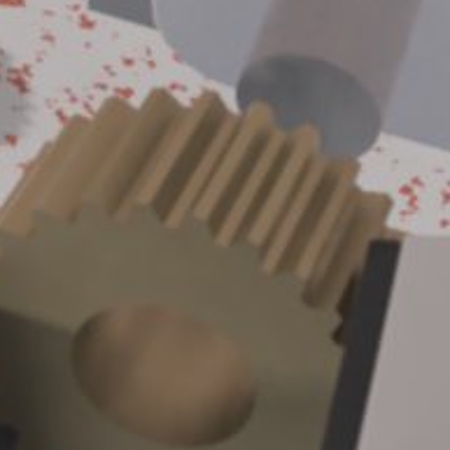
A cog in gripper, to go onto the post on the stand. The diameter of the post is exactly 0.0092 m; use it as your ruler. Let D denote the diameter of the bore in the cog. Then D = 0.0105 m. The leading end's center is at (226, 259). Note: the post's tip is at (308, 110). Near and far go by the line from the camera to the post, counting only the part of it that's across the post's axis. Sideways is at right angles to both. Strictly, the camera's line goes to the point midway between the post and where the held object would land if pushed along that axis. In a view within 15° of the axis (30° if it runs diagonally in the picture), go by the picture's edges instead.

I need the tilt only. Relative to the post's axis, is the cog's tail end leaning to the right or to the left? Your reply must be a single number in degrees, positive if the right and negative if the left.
-5
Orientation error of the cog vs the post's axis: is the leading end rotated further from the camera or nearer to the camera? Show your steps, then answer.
If it were straight, the cog would be seen about 49° from end-on
It's seen about 41° from end-on
Its tail end leans 49 - 41 = 8° nearer to the camera, so its leading end points further from the camera
Final answer: Further
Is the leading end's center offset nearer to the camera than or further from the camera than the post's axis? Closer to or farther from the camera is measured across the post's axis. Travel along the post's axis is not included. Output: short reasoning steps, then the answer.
Leading end at (226, 259), post at (308, 110)
Gap along the axis ≈ 12.5 mm
Pushed straight on, it lands at (277, 123)
Its miss has a component of 22.6 px further from the camera
Scale that way ≈ 11.02 px/mm
Offset = 22.6 / 11.02 = 2.1 mm
Final answer: Further
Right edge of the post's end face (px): (378, 137)
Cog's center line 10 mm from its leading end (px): (172, 360)
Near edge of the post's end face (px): (327, 61)
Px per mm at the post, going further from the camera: 11.1
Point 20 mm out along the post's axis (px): (226, 337)
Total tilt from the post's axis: 9 degrees
